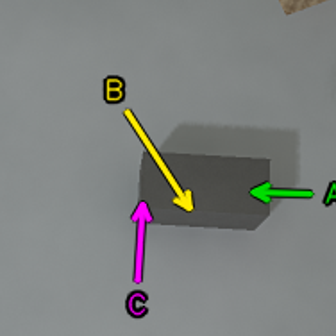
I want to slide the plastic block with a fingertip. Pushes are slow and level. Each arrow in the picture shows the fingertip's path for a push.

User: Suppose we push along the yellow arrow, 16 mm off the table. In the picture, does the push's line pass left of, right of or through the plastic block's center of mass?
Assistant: Left of it

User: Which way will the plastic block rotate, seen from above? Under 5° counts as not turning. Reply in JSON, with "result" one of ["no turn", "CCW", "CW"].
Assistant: {"result": "CCW"}
